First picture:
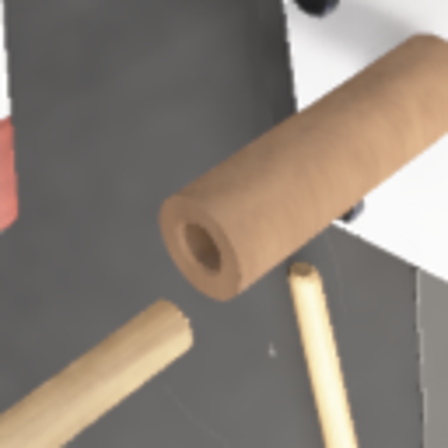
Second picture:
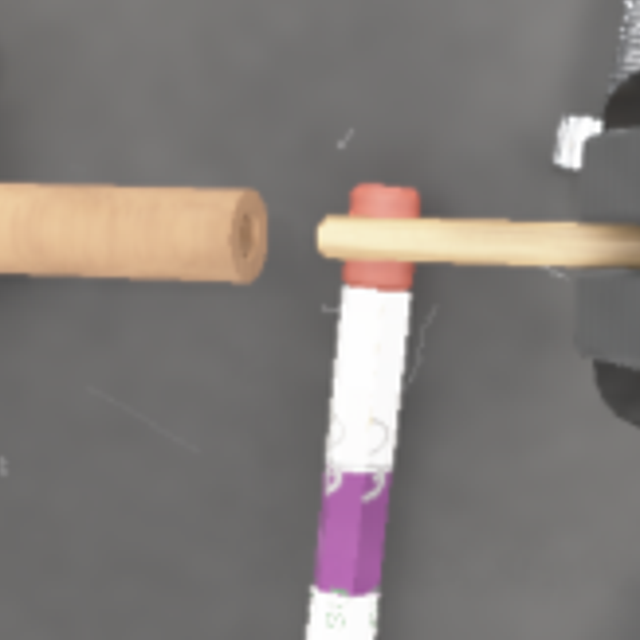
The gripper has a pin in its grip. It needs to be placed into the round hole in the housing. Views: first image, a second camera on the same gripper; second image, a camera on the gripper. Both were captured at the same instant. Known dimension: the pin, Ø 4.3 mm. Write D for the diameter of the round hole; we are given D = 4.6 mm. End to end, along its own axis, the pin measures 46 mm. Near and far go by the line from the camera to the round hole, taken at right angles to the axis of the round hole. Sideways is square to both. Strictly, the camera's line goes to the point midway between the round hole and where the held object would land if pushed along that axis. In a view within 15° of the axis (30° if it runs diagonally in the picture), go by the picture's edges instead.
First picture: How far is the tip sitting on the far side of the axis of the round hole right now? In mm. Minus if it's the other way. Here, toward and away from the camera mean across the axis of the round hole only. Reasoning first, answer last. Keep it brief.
The first picture: tip at (177, 321), round hole at (199, 247)
The second picture: tip at (322, 237), round hole at (249, 236)
Let g be the gap along the axis, d the offset away from the first picture's camera, and s the offset downward in the first picture
s ≈ 3.8 mm
In the first picture it looks 5.9 mm out along the axis: 0.78 g + 0.62 d - 0.01 s = 5.9
In the second picture it looks -0.1 mm across the axis (down is positive): -0.72 d - 0.69 s = -0.1
Solving: g = 10.4 mm, d = -3.5 mm
Answer: -3.5
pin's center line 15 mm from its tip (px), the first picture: (73, 398)
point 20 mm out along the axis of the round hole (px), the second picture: (427, 241)
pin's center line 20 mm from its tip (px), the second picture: (511, 243)
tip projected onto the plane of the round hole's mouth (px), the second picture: (230, 234)
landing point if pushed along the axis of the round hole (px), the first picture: (241, 273)
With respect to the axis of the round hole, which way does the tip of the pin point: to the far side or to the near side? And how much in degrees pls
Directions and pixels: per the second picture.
0°
